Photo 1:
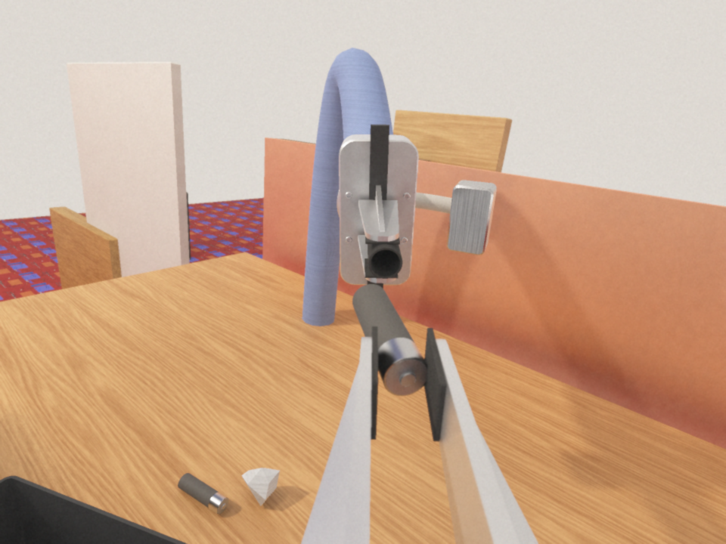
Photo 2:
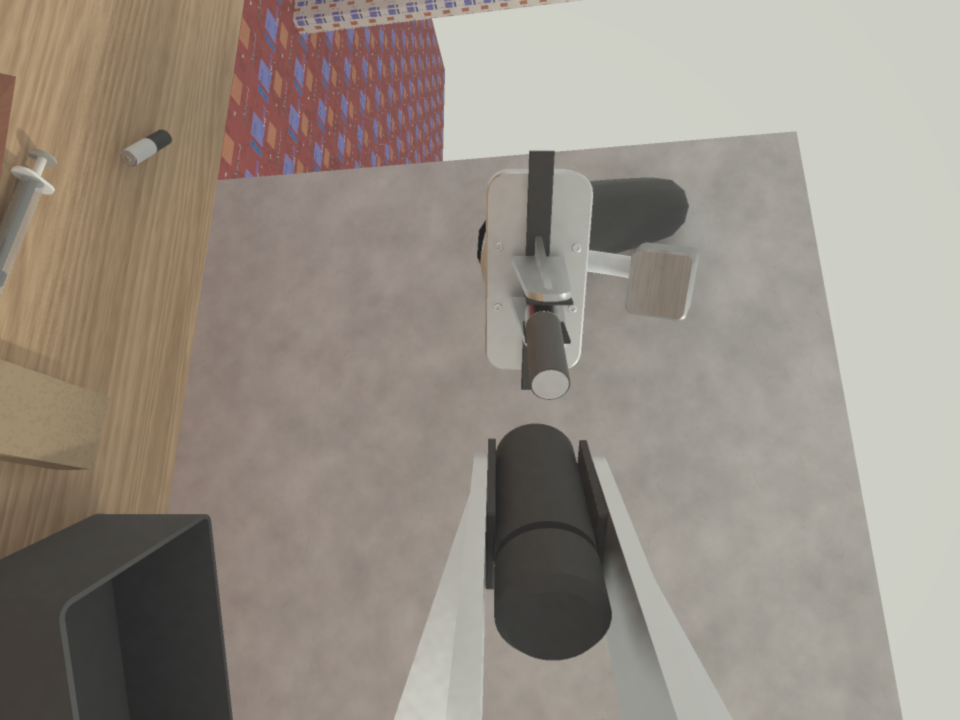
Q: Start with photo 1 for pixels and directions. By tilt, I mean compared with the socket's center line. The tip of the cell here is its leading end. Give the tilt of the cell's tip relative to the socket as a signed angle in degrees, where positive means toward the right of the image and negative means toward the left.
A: -12°

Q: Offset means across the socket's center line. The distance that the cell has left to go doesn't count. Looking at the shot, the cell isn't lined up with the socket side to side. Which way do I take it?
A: Right

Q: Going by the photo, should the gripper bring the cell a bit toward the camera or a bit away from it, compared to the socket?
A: A bit away from the camera, 10.8 mm.

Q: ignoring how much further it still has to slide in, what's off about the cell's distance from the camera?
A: it's too close
